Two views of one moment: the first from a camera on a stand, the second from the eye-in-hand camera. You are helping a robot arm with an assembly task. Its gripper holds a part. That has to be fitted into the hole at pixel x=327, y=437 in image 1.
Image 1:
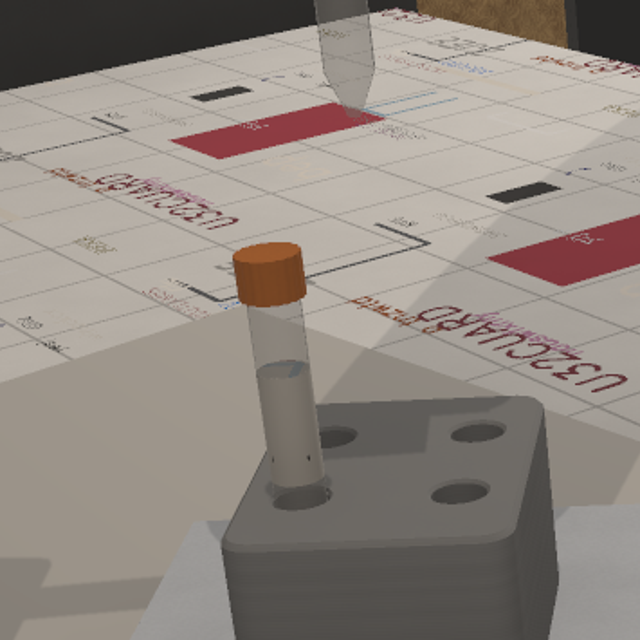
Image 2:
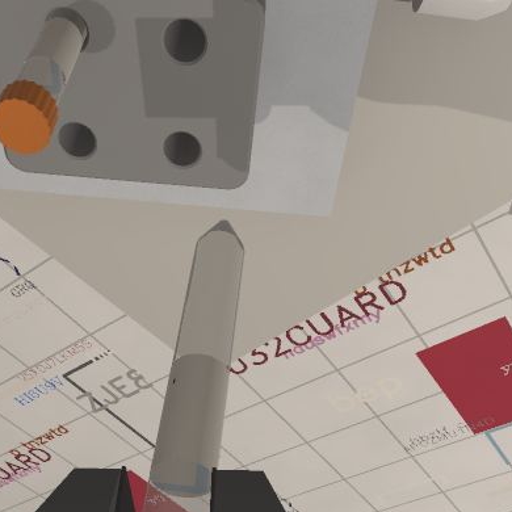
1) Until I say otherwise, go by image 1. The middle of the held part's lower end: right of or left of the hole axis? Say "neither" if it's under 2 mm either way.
Right
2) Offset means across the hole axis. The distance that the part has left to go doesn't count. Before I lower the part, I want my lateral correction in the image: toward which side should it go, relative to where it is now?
The left.
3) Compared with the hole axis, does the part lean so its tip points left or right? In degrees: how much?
0°
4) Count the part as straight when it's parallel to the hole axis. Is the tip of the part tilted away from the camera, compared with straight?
Yes
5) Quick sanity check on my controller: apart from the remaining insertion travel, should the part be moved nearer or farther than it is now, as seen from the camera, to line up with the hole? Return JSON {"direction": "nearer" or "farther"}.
{"direction": "nearer"}
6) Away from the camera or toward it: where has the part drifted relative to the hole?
Away from it
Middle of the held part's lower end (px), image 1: (355, 115)
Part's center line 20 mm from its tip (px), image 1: (341, 7)
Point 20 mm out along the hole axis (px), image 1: (314, 337)
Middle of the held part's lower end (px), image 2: (224, 224)
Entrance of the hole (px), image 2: (184, 42)
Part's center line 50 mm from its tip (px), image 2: (192, 421)
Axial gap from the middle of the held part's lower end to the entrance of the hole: 57.8 mm
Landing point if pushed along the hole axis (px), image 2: (235, 87)
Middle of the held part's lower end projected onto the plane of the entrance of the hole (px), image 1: (389, 409)
